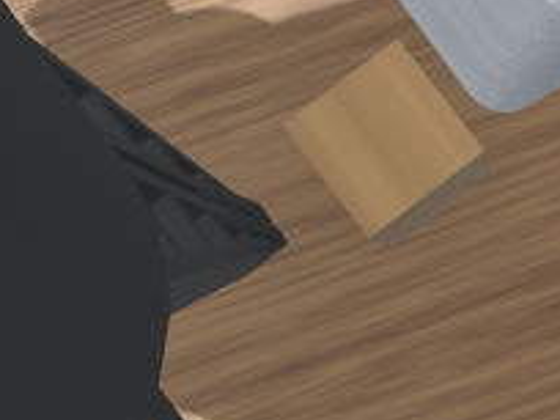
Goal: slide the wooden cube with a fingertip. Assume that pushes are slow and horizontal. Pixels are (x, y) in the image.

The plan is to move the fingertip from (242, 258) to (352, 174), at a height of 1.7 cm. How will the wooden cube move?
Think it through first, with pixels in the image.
In the image, it goes mostly right.
The center of mass is at (394, 150). Projected to the push's height, it's at (391, 147).
The push's line passes through the center of mass.
Pushing right, through the center of mass, slides it with almost no turn.
Answer: It slides along with almost no turn.
